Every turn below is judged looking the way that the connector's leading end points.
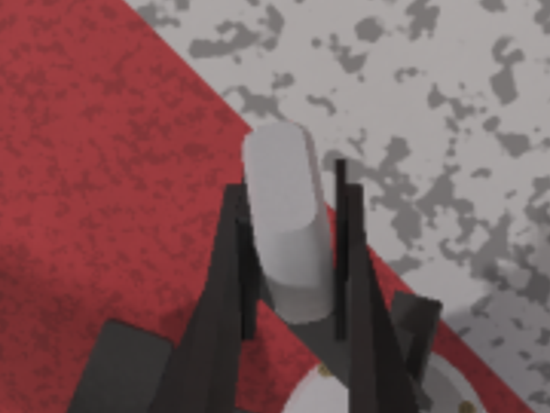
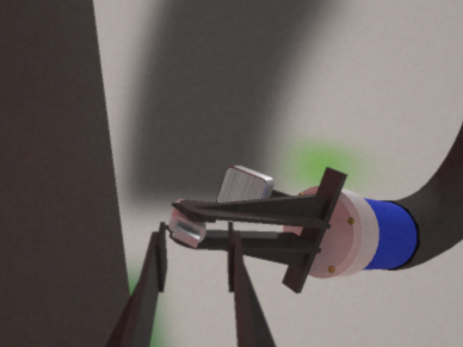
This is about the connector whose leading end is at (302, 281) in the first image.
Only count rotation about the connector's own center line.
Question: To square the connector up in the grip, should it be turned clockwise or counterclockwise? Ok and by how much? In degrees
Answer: 10° clockwise
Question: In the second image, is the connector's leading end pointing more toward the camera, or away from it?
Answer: Toward
